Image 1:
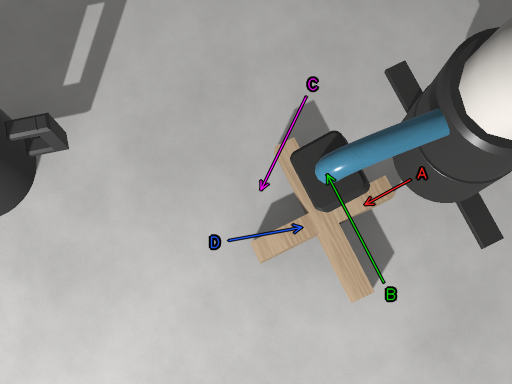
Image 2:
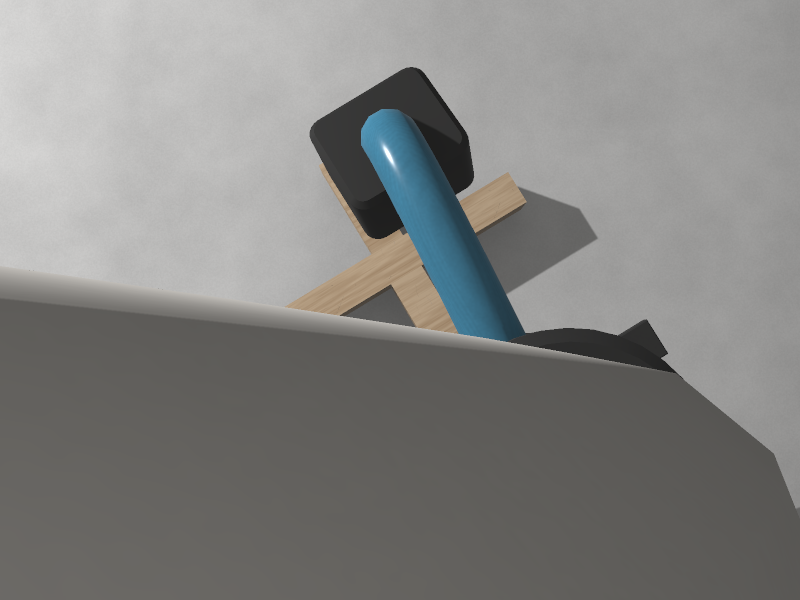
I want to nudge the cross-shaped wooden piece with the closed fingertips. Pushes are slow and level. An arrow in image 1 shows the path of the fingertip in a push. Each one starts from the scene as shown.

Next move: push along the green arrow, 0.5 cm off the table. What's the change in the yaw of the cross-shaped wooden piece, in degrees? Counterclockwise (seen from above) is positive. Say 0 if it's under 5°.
35

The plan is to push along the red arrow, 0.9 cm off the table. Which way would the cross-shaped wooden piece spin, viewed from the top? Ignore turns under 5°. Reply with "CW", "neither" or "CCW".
neither
